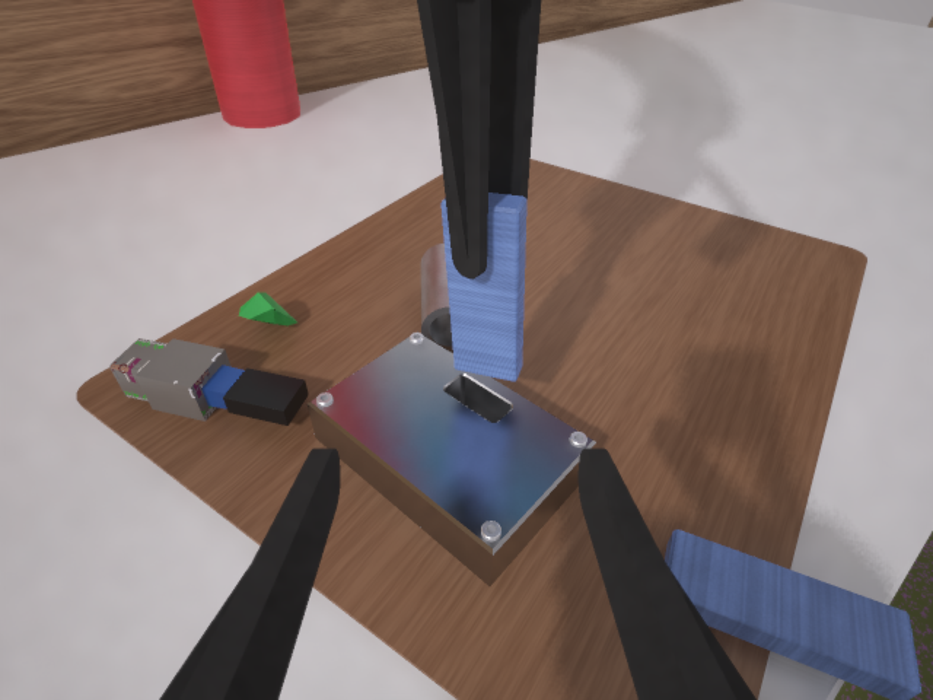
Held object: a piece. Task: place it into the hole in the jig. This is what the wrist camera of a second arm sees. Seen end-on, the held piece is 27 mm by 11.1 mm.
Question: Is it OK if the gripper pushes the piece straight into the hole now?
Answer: Not yet. Tilt the piece's tail end 3.7° to the right, pivoting on its bottom. Turn it 22.4° clockwise, as seen from its tail end. Move the piece 3.9 mm to the left and 4.8 mm toward the viewer. Then guide it straight in.
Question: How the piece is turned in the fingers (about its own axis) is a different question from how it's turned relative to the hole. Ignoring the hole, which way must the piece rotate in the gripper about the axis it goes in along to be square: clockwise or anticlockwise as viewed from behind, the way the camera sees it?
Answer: clockwise
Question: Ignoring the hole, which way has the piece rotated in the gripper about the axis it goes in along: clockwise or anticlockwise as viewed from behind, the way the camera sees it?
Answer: anticlockwise
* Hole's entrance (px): (477, 397)
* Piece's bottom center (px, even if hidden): (488, 368)
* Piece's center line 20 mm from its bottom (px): (487, 331)
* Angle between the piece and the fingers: 3.2°
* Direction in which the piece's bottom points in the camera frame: [0.05, 0.75, 0.66]
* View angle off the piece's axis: 46.5°
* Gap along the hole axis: 12.7 mm
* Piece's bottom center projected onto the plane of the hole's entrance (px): (487, 389)
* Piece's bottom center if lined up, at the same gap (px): (478, 375)
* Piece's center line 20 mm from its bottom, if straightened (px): (490, 331)
